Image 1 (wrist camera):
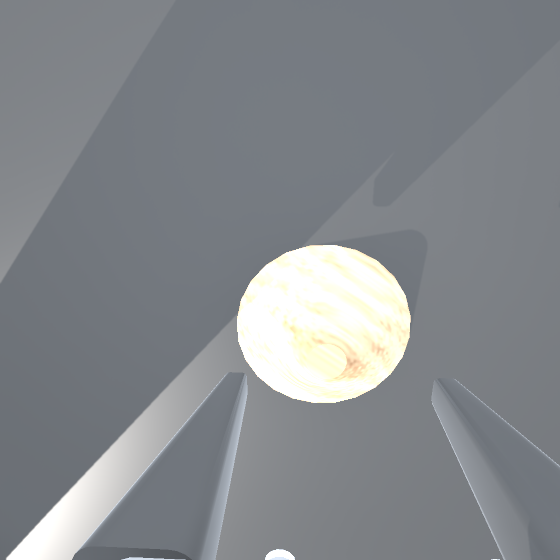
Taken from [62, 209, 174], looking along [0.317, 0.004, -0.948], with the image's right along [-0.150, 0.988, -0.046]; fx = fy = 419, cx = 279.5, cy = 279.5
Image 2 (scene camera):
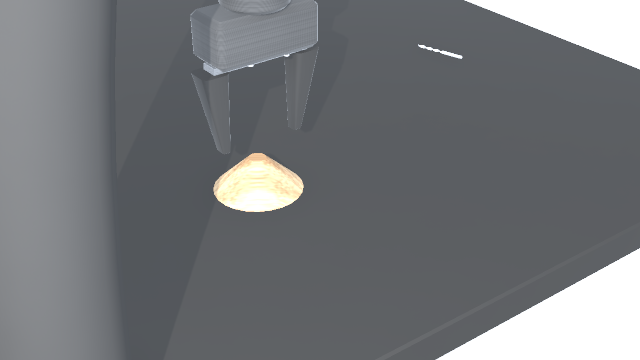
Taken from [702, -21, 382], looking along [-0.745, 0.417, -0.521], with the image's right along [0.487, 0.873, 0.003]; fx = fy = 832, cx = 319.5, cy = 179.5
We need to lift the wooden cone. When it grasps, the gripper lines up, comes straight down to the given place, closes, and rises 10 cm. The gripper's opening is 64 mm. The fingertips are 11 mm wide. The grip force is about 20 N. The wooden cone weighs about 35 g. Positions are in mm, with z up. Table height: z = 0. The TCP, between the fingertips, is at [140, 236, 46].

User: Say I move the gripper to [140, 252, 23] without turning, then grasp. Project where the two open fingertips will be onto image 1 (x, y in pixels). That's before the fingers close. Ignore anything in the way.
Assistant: [292, 357] and [453, 361]

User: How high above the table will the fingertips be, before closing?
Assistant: 23 mm

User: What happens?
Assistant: A finger hits the wooden cone on the way in.

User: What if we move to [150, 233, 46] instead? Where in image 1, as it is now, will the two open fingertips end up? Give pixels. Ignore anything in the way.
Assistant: [236, 406] and [417, 412]

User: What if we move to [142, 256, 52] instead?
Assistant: [303, 408] and [496, 414]
